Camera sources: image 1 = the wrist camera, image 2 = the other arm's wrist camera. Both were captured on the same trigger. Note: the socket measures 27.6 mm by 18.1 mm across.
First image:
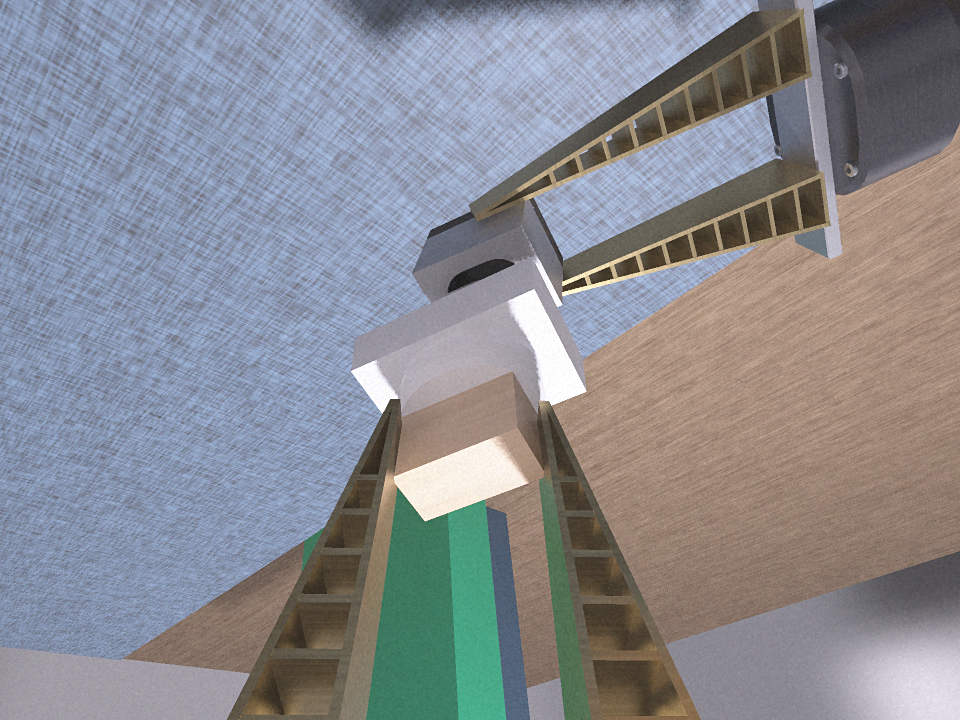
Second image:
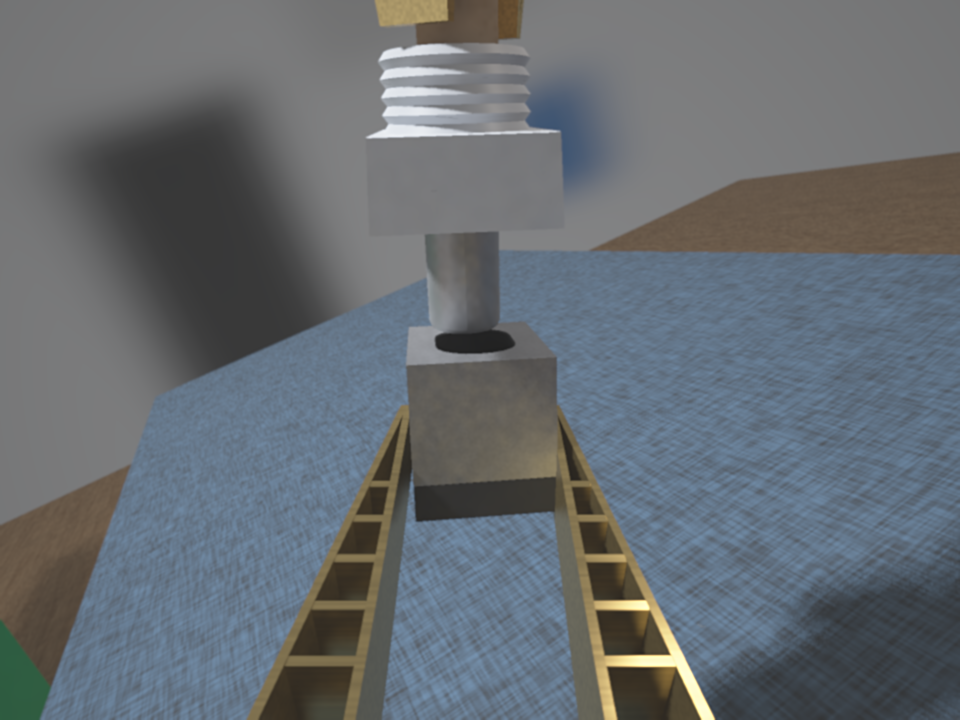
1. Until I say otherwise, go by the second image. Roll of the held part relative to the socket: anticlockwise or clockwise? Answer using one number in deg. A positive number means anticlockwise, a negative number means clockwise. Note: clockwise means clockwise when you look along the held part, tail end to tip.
-0.9
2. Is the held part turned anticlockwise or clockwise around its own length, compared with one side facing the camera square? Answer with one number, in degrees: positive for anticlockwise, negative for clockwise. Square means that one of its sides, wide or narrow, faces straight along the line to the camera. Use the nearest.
2.7
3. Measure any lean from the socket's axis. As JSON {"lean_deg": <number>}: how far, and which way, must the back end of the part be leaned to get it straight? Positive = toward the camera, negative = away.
{"lean_deg": -7.6}
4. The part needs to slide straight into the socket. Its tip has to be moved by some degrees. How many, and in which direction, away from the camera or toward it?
7.6 degrees, toward the camera.
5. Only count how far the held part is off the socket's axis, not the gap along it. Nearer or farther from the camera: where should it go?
nearer
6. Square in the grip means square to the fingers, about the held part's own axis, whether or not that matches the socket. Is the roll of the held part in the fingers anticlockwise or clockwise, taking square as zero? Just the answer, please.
Anticlockwise
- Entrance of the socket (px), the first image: (487, 289)
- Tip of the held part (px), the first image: (471, 307)
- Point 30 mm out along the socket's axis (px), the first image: (476, 338)
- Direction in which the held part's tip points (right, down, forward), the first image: [-0.01, -0.53, 0.85]
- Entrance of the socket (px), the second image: (473, 340)
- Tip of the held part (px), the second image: (464, 317)
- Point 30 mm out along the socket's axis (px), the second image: (469, 213)
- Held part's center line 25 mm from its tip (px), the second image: (460, 216)
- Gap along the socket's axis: 5 mm
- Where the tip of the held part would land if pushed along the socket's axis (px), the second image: (464, 335)
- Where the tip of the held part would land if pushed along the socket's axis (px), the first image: (472, 300)
